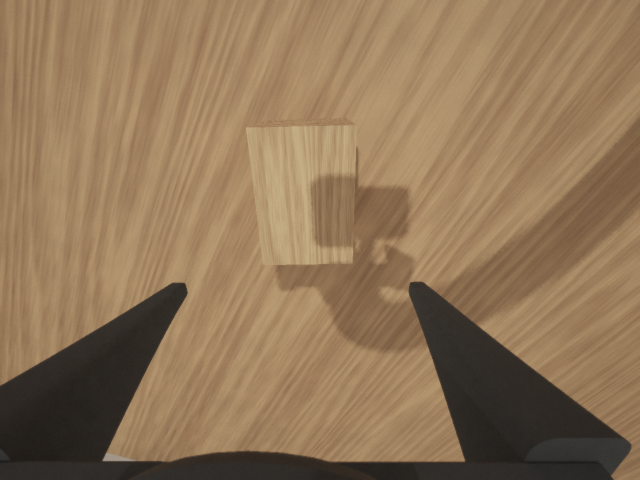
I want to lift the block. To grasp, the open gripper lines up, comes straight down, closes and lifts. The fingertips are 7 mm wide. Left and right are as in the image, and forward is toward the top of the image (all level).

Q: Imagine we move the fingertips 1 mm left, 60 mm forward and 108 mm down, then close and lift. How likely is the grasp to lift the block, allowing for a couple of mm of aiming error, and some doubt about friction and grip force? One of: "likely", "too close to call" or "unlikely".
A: too close to call

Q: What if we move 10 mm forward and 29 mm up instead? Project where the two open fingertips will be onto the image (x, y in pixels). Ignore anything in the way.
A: (140, 318) and (439, 317)

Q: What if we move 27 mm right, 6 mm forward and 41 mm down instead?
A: (269, 233) and (441, 232)

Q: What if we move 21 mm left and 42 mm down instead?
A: (179, 242) and (346, 241)

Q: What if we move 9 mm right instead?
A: (210, 288) and (432, 287)
